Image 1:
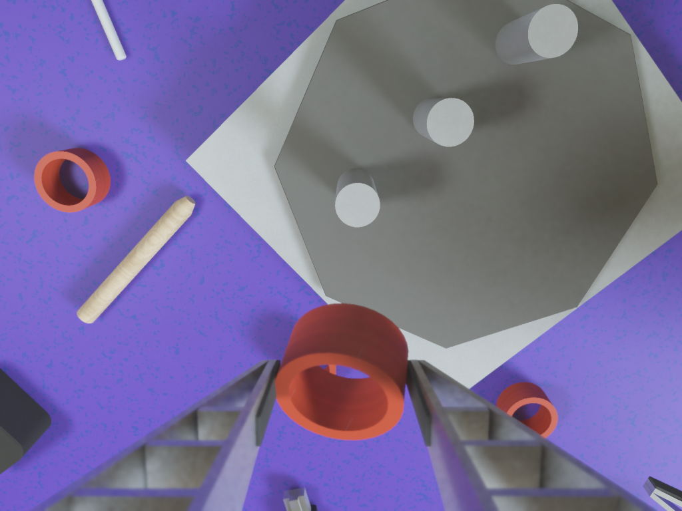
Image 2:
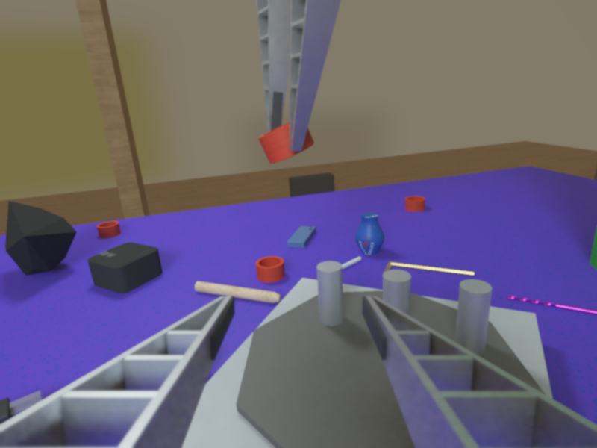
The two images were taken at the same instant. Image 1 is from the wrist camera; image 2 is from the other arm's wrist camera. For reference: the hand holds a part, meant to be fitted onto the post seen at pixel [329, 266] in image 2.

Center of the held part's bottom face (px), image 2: (292, 153)
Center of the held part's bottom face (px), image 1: (349, 347)
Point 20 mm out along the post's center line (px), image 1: (358, 218)
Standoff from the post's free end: 71.0 mm
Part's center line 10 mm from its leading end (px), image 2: (284, 135)
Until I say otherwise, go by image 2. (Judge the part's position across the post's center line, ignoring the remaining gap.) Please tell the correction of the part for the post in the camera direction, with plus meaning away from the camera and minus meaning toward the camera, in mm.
+4.5 mm
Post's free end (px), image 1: (357, 205)
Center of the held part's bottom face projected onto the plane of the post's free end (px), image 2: (300, 271)
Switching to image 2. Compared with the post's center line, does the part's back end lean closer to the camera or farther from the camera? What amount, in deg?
Farther, 1 degree
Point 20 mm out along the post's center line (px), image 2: (328, 235)
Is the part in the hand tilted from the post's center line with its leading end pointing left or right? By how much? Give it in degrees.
Right, 21 degrees
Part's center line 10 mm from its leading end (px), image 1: (341, 381)
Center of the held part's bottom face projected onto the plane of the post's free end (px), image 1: (348, 255)
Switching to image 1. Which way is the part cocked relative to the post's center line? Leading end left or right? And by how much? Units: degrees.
Right, 9 degrees
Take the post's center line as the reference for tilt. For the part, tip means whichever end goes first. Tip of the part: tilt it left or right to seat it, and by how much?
Left by 9°
